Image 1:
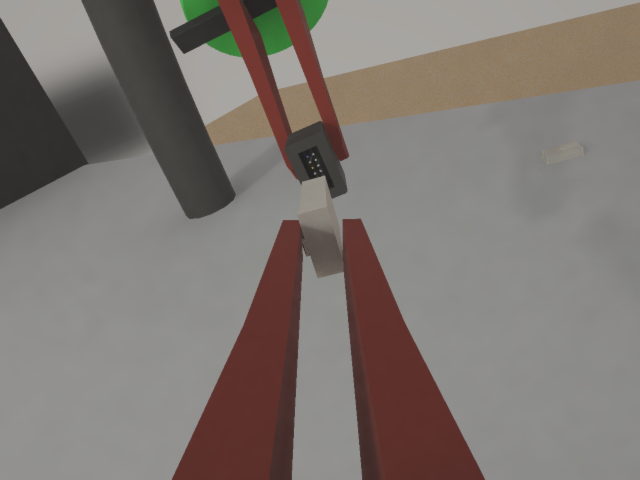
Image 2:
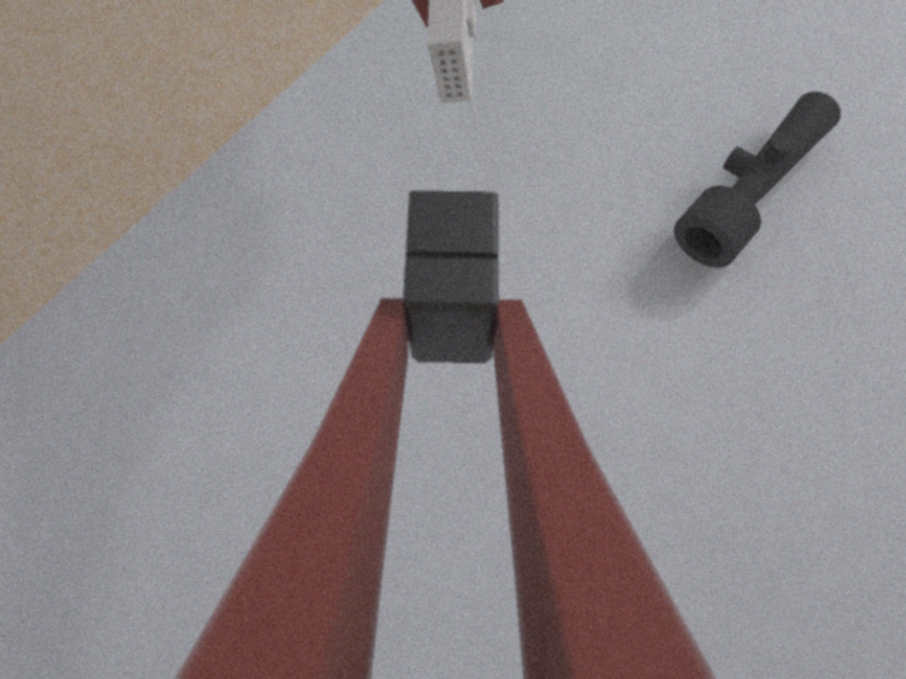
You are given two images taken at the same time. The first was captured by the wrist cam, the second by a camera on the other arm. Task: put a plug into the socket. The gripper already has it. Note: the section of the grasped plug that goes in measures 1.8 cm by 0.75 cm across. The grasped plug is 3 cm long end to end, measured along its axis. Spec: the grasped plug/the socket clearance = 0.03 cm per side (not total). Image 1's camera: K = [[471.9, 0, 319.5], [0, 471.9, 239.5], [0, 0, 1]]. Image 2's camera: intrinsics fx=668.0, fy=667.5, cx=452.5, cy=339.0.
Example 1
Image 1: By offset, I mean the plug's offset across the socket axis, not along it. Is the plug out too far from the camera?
No

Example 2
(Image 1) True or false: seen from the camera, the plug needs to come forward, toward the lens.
False

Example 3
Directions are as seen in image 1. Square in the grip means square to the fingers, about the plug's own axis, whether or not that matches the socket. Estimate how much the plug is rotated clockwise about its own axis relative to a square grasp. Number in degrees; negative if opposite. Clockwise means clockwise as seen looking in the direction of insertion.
-15

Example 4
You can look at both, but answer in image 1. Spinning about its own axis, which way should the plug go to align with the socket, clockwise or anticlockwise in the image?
It should go anticlockwise.

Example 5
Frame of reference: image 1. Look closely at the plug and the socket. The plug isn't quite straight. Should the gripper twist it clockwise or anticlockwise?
anticlockwise

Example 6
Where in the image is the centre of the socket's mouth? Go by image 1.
(316, 170)

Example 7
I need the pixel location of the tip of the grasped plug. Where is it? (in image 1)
(321, 204)

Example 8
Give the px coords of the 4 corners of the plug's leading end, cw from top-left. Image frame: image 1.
(301, 181), (324, 175), (339, 226), (317, 232)

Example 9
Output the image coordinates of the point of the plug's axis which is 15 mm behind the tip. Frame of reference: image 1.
(321, 222)

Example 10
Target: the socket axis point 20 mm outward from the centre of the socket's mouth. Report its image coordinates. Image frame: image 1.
(316, 186)

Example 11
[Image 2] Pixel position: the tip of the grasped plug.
(450, 74)

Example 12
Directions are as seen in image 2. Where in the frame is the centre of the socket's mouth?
(453, 230)

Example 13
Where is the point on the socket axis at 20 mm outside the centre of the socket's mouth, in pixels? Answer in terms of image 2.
(456, 150)

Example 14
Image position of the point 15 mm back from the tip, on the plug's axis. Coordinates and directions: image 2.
(452, 25)

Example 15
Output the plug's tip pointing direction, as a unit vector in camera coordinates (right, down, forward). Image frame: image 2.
[-0.02, 0.92, -0.39]

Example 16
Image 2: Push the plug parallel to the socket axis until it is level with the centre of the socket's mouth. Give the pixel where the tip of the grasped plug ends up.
(445, 230)

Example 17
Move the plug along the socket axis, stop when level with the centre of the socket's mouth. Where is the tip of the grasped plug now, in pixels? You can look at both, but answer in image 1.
(320, 168)

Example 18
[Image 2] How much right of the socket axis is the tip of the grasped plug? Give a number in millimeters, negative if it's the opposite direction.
-1.7

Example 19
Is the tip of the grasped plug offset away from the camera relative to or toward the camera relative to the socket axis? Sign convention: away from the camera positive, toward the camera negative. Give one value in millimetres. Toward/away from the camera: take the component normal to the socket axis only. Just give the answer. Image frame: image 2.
-0.1

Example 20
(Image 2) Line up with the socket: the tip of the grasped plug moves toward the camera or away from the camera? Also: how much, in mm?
Away, 0.1 mm
